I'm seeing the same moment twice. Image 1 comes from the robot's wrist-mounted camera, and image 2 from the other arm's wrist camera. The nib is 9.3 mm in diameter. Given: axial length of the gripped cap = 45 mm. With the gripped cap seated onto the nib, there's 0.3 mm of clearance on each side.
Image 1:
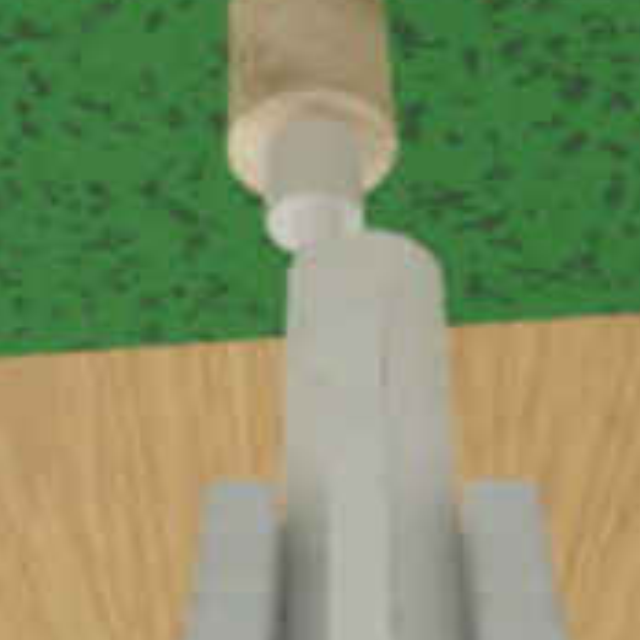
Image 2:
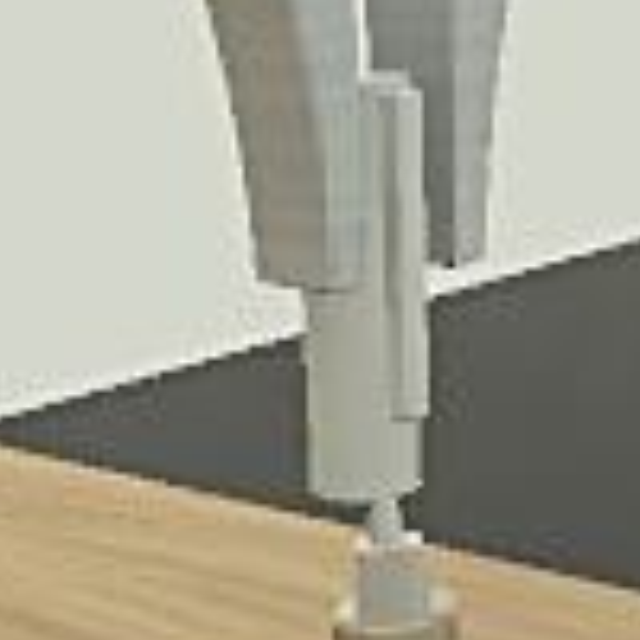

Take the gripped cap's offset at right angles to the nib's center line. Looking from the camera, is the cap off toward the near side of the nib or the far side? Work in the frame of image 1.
Near side
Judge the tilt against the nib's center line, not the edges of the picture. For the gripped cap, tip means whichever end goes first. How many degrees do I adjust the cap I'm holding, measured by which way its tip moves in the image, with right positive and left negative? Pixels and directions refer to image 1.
-2°
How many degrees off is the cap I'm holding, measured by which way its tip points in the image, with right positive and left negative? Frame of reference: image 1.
2°
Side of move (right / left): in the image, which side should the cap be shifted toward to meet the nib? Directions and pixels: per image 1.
Left
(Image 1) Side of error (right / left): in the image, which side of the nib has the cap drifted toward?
Right
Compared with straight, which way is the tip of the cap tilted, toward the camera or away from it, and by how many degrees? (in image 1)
Away from the camera, 3°
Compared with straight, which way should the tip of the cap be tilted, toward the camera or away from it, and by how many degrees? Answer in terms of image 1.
Toward the camera, 3°
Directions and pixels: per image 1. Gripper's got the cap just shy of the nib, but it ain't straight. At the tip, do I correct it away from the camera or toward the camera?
Toward
